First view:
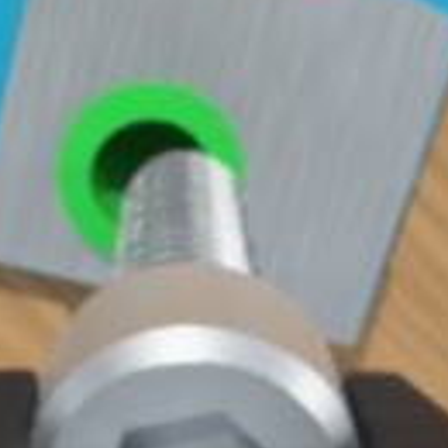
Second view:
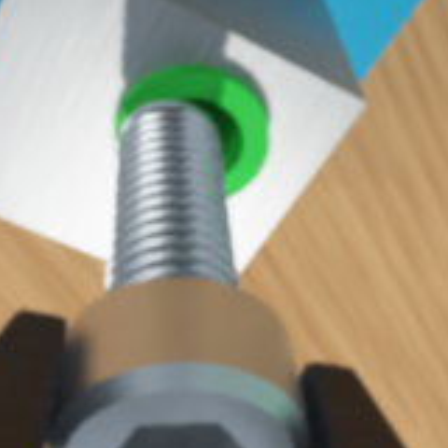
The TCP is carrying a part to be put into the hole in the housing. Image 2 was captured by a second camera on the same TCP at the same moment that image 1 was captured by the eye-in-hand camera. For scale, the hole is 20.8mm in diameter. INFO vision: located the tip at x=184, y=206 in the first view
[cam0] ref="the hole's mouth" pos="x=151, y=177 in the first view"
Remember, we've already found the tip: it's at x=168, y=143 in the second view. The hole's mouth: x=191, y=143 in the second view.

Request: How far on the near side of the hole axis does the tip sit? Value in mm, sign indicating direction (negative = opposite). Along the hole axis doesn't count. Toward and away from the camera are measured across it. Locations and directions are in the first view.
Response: -3

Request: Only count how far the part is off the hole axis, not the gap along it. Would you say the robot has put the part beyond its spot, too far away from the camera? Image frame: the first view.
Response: Yes

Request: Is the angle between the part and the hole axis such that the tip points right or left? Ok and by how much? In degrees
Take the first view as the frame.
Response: right, 2°
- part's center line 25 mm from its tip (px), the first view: x=186, y=273
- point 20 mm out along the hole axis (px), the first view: x=153, y=224
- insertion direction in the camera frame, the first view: [0.00, -0.23, 0.97]
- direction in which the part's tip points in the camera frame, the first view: [0.04, -0.23, 0.97]
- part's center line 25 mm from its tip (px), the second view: x=171, y=224
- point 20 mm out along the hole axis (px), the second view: x=192, y=202
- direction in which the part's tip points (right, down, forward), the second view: [-0.05, -0.59, 0.81]
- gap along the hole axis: 6 mm
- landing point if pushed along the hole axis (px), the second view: x=169, y=127
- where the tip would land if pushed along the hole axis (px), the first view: x=182, y=192
